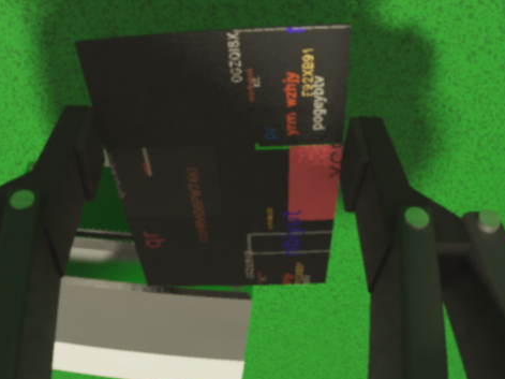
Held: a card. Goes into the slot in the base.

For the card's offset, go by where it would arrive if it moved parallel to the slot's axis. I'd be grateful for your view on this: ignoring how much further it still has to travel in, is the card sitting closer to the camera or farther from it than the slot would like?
closer
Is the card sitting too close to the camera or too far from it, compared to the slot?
Too close
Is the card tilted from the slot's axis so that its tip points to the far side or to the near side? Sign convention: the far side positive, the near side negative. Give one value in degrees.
1
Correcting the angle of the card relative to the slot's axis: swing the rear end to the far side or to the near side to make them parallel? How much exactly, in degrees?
1 degree to the far side
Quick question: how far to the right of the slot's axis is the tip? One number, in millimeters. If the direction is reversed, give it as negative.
27
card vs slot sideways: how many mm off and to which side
27 mm, right
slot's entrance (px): x=148, y=238
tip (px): x=236, y=285
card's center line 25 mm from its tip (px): x=231, y=233
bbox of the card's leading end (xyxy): [152, 281, 321, 286]
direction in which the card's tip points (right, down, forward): [0.14, 0.73, 0.67]
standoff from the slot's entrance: 4 mm
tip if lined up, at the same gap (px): x=147, y=230
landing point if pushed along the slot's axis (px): x=235, y=292
